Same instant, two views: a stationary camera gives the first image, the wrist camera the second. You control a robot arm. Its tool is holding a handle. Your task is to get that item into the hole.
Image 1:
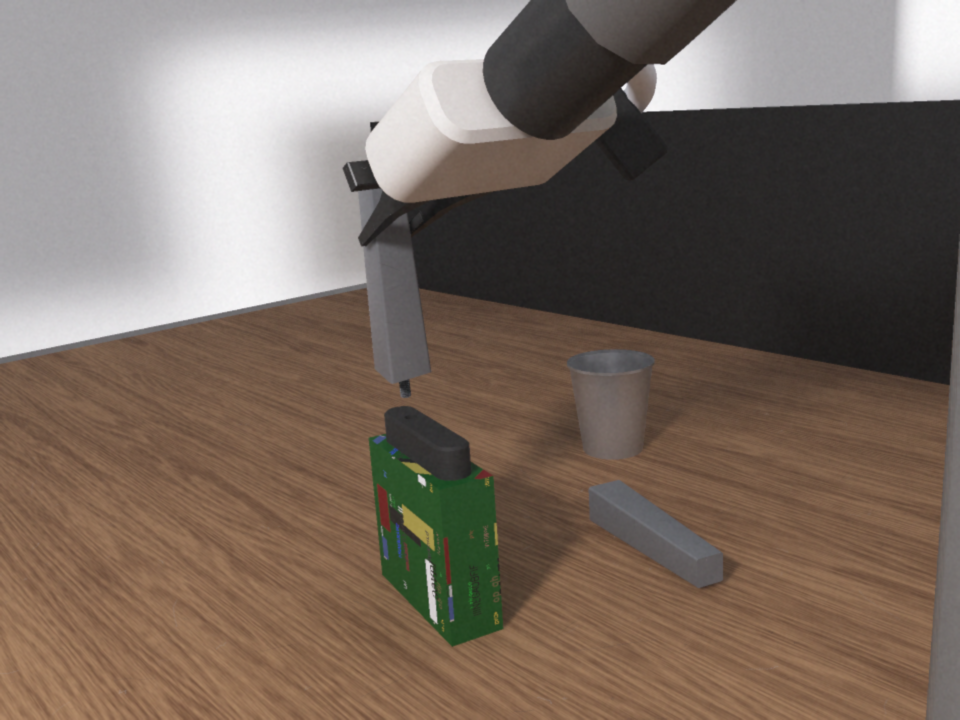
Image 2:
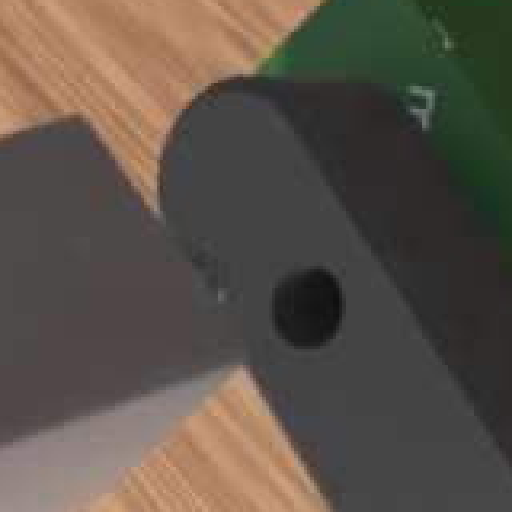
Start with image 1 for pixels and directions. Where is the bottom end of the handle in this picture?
(406,395)

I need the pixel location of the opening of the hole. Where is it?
(411,416)

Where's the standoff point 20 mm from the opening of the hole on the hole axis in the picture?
(408,381)

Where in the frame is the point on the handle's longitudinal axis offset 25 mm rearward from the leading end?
(400,354)

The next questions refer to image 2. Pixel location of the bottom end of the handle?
(199,277)

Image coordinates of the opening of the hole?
(307,307)

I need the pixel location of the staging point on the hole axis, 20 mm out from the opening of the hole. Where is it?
(155,316)

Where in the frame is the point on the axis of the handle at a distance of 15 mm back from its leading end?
(82,317)

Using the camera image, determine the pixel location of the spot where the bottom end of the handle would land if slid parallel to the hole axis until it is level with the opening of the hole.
(282,274)

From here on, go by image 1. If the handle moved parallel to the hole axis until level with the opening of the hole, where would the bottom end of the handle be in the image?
(407,415)

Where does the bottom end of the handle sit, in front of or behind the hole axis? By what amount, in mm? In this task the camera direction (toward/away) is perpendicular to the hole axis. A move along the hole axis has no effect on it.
3.4 mm behind

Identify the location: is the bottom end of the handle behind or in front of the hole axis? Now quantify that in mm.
3.4 mm behind

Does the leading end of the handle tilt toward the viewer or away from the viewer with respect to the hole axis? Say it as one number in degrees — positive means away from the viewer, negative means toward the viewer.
10

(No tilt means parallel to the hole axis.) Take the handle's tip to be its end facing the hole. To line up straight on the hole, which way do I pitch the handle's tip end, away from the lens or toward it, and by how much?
Toward the lens, 10°

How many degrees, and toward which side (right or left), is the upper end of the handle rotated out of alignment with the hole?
2° to the left

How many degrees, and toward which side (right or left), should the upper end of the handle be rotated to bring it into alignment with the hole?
2° to the right
